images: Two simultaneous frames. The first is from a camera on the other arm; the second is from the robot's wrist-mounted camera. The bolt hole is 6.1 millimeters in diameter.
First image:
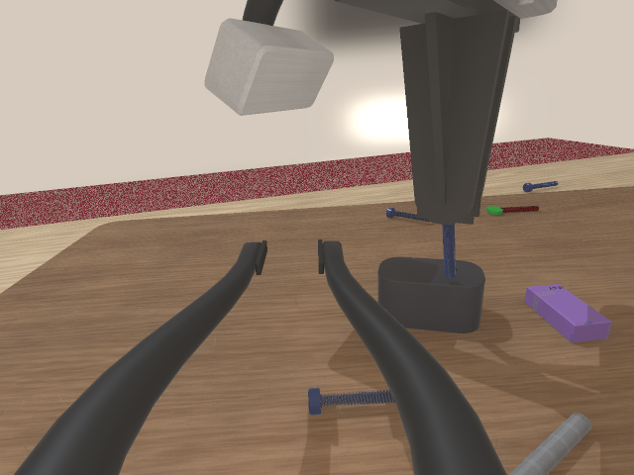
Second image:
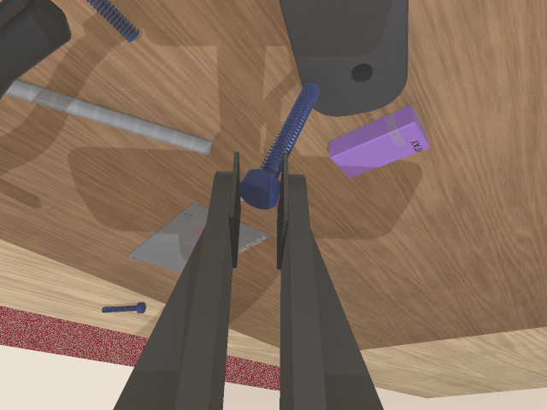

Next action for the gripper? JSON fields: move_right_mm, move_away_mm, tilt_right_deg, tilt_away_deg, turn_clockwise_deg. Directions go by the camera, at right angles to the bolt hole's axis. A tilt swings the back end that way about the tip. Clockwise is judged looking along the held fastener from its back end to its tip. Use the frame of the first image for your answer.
{"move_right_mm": 0.0, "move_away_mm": 13.9, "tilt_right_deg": 4, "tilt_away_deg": 21, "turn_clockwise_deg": 0}
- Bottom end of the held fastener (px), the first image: [450, 275]
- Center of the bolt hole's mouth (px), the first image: [450, 269]
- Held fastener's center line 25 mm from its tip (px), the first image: [448, 234]
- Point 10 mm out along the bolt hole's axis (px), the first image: [452, 250]
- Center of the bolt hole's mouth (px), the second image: [362, 73]
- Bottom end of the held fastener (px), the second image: [311, 89]
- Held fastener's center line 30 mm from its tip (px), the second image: [270, 169]
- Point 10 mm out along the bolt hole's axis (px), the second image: [366, 98]
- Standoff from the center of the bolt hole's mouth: 3.7 mm
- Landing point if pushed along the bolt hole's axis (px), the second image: [311, 80]
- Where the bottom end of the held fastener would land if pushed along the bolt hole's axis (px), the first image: [449, 282]

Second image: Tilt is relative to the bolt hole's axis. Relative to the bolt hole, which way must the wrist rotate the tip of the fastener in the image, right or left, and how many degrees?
Left, 20 degrees

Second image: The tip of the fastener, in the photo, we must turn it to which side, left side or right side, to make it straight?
left

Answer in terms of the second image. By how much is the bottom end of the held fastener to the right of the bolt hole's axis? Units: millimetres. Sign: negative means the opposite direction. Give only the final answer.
-13.9

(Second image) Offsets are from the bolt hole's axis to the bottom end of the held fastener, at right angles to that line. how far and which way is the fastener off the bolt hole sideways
13.9 mm left

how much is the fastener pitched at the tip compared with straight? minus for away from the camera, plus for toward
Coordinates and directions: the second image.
-5°

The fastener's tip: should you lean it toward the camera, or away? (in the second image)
toward
